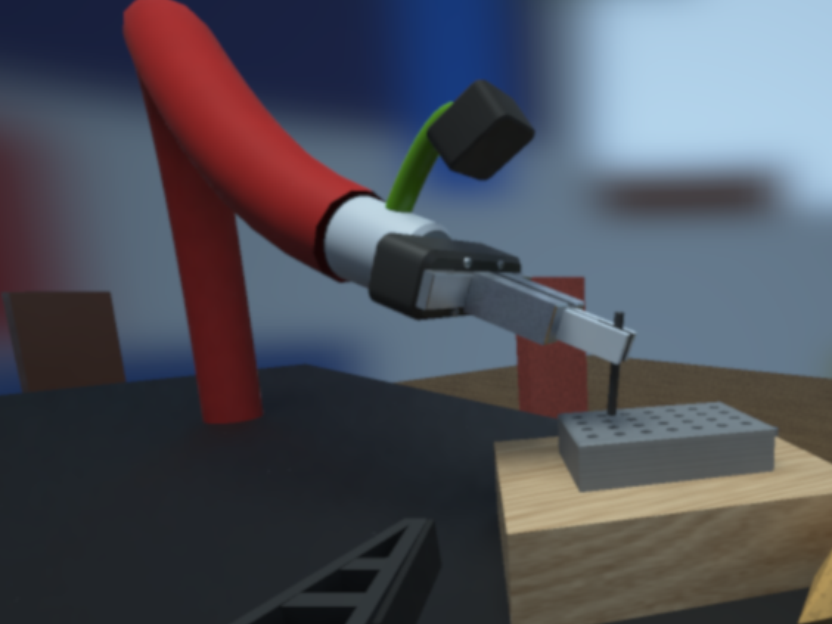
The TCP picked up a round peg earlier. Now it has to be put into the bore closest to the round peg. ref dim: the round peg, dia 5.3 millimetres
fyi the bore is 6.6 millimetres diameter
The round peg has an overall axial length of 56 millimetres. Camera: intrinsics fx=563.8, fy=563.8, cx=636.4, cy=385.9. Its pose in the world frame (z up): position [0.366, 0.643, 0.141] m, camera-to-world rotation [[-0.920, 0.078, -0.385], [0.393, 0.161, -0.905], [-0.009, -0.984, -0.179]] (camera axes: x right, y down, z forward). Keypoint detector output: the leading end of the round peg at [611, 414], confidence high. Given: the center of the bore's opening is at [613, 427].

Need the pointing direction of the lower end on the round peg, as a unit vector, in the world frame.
[0.08, -0.06, -1.00]
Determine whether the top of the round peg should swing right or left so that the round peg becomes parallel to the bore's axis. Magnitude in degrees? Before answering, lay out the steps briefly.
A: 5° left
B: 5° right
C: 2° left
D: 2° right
Lower end at [611, 414]
50 mm back along its center line: [618, 322]
If it were straight, that would be at [609, 322]
The difference has a component of 8.9 px right
At about 1.9 px/mm, that's 8.9 / 1.9 = 4.7 mm
Its top leans asin(4.7 / 50) = 5° that way, so its lower end points left
Final answer: A
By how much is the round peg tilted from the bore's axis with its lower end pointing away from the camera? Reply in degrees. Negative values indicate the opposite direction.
+1
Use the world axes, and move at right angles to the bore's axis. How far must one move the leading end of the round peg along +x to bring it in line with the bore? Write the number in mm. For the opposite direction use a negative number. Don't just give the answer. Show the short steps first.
Move right ≈ 0.9 mm, along [-0.94, 0.35, 0.00]
Move farther from the camera ≈ -0.3 mm, along [-0.35, -0.94, 0.00]
x: 0.9 × -0.94 + -0.3 × -0.35 = -0.7 mm
Final answer: -0.7
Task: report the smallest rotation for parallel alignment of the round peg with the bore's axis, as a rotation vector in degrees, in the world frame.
[3, 4, 0]
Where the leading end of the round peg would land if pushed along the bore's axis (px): [611, 427]
